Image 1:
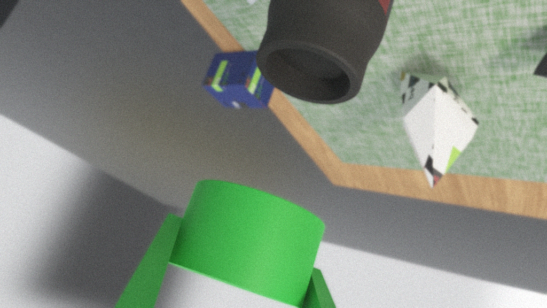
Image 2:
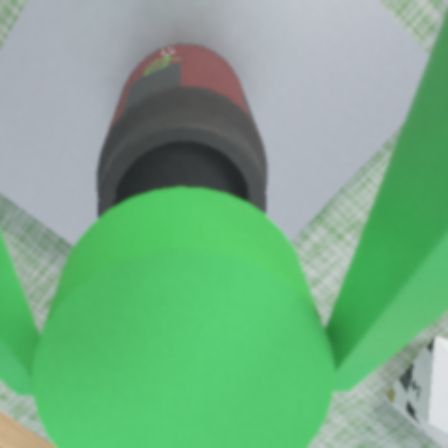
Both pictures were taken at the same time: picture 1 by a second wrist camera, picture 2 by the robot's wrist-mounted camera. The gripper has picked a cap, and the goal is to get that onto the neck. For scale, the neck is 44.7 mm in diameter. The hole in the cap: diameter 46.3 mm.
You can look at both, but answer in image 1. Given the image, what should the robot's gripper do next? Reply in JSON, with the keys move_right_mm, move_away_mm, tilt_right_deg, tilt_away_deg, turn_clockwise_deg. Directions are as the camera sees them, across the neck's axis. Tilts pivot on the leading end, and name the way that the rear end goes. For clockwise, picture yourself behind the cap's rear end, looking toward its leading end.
{"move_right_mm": 0.5, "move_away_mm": -0.3, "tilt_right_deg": 0, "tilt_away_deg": 0, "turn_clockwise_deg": 0}
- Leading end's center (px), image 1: [260, 206]
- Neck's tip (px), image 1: [306, 76]
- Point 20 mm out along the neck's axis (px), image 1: [291, 119]
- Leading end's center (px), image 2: [178, 313]
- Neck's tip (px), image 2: [180, 214]
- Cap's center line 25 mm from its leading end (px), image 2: [179, 380]
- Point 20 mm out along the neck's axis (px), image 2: [180, 242]
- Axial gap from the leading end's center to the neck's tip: 0.0571 m
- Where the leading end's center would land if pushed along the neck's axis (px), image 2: [179, 215]
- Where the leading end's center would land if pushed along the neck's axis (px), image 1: [305, 76]
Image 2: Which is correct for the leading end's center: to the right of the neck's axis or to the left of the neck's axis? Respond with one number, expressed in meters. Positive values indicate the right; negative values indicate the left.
-0.0004
